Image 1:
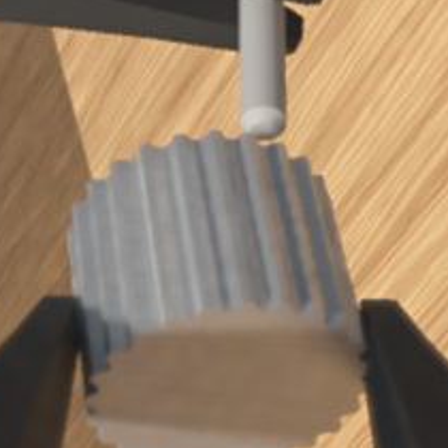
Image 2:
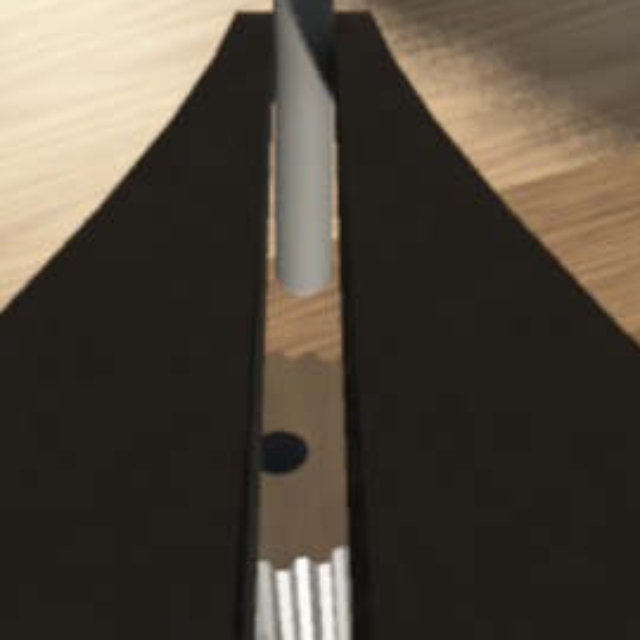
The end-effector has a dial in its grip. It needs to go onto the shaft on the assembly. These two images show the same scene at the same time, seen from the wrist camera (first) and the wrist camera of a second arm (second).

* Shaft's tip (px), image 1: (263, 131)
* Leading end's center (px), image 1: (200, 226)
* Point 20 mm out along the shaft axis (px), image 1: (265, 261)
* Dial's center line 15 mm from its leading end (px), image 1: (219, 332)
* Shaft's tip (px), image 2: (303, 286)
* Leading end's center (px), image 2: (278, 452)
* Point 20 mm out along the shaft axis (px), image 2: (303, 450)
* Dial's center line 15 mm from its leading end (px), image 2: (287, 556)
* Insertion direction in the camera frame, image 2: [0.00, -0.91, -0.41]
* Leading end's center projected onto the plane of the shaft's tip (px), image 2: (277, 324)
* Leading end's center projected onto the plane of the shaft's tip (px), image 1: (202, 131)
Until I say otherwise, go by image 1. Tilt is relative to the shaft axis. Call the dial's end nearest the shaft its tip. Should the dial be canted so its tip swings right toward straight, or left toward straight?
Right
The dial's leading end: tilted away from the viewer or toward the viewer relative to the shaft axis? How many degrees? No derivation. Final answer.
0°
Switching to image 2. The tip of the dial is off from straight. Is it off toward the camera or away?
toward
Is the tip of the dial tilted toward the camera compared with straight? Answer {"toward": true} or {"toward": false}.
{"toward": true}
